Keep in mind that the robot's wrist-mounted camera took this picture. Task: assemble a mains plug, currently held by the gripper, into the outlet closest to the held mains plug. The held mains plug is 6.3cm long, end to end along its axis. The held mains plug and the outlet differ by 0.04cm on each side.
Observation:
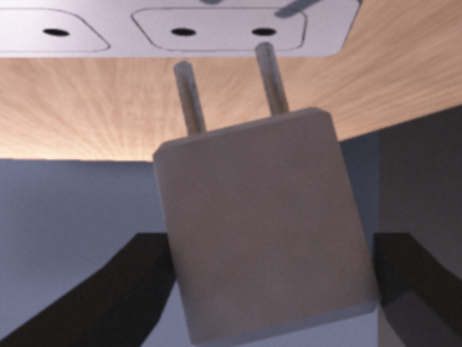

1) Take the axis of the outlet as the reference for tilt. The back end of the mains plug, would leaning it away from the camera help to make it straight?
Yes

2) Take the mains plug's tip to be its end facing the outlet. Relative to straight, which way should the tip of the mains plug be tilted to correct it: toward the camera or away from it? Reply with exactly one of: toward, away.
toward

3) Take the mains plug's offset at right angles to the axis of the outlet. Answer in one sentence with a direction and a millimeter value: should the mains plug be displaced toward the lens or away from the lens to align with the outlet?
It should be displaced 4 mm away from the lens.

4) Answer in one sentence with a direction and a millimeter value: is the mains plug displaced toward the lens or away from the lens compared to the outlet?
It is displaced 4 mm toward the lens.

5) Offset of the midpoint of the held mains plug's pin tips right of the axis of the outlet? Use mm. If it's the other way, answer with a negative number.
0

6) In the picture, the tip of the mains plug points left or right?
left

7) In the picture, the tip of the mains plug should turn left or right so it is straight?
right
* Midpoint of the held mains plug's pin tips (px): (222, 55)
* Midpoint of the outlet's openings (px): (224, 32)
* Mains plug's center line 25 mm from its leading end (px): (247, 157)
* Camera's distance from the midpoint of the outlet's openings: 12.9 cm
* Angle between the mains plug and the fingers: 62°
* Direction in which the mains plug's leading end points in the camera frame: [-0.23, -0.96, 0.18]
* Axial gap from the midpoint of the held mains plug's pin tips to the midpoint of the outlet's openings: 6 mm
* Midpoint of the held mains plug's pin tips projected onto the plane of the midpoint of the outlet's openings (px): (222, 26)
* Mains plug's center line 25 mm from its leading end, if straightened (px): (223, 165)
